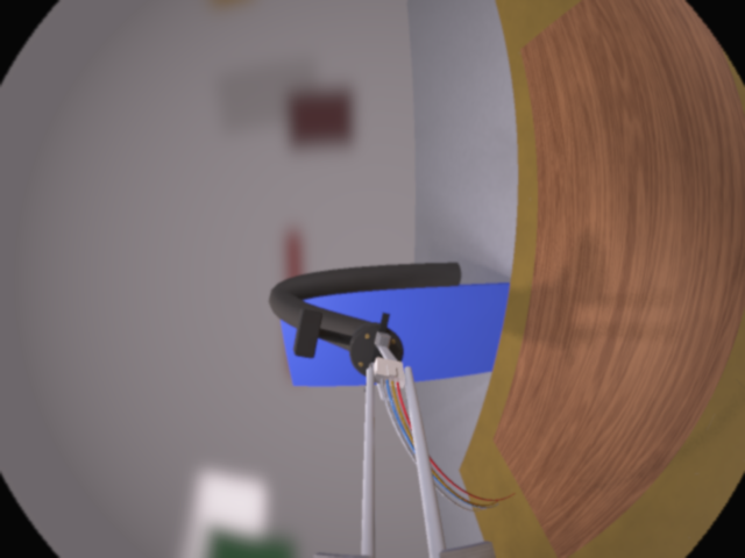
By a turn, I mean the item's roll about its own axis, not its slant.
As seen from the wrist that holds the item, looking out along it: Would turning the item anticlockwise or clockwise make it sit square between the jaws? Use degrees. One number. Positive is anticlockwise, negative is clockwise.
17
